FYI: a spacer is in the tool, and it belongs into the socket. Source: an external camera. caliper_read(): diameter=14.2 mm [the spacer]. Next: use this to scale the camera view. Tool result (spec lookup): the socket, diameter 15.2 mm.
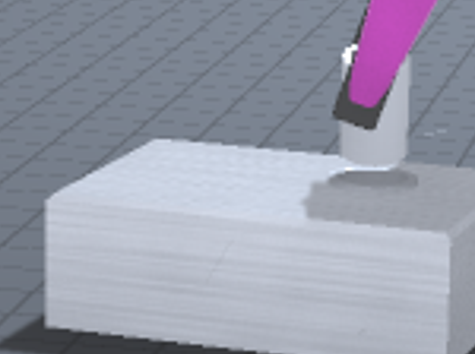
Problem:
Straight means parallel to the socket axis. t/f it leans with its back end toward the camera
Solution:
true

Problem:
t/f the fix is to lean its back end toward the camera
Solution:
false

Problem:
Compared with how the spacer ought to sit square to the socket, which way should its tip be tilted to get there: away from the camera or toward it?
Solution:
Toward it
